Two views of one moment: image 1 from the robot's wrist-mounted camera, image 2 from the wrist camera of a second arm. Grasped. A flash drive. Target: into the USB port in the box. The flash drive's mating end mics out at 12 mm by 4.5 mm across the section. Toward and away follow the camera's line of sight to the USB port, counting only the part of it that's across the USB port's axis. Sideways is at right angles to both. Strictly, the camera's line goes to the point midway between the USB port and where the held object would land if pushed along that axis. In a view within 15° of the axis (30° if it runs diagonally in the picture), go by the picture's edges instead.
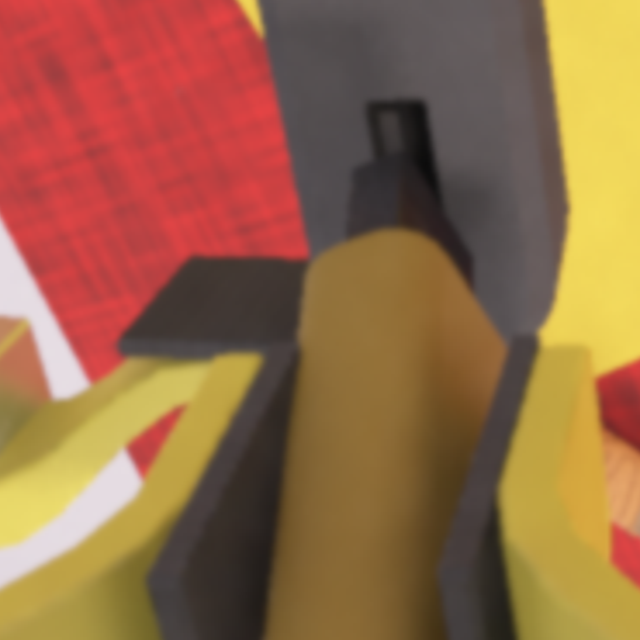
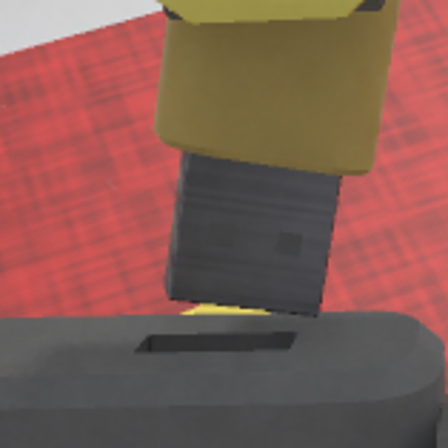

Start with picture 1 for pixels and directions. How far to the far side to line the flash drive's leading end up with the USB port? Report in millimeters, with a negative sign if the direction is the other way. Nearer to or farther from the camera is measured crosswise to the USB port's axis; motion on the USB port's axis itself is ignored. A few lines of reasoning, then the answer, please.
Picture 1: tip at (414, 213), USB port at (407, 172)
Picture 2: tip at (241, 302), USB port at (217, 342)
Let g be the gap along the axis, d the offset away from picture 1's camera, and s the offset to the right in picture 1
s ≈ 1.6 mm
In picture 1 it looks 2.8 mm out along the axis: 0.46 g + 0.89 d - 0.01 s = 2.8
In picture 2 it looks 3.0 mm out along the axis: 0.96 g - 0.18 d + 0.23 s = 3.0
Solving: g = 3.0 mm, d = 1.6 mm
Final answer: -1.6
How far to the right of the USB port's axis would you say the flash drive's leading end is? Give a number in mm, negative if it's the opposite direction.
+1.6
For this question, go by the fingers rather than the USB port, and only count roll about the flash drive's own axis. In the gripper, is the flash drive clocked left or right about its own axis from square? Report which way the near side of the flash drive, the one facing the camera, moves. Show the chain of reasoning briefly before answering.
Across its tip, its midline runs from (388, 223) to (440, 204)
Square in the fingers, that would run from (385, 217) to (443, 210)
So it's rolled about 17° left
Final answer: Left
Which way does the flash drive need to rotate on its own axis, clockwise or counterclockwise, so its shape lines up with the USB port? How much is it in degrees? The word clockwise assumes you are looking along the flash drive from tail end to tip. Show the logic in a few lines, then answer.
Across its tip, its midline runs from (388, 223) to (440, 204)
Matched to the USB port, that would run from (385, 216) to (443, 210)
So it's rolled about 18° counterclockwise
Final answer: Clockwise, 18°
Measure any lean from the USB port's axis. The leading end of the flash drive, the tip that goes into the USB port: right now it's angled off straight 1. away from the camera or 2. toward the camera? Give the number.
2
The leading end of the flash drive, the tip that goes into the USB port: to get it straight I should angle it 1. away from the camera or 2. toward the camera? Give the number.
1
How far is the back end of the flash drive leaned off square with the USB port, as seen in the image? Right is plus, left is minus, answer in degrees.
10°
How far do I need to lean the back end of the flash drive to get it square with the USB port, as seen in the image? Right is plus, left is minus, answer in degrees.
-10°
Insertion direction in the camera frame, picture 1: [-0.02, -0.52, 0.85]
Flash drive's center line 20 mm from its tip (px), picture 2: (278, 53)
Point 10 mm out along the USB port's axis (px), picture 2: (205, 221)
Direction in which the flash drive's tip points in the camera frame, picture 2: [-0.19, 0.95, 0.24]
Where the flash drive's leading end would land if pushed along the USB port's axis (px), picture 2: (244, 339)
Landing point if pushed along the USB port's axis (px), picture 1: (420, 196)
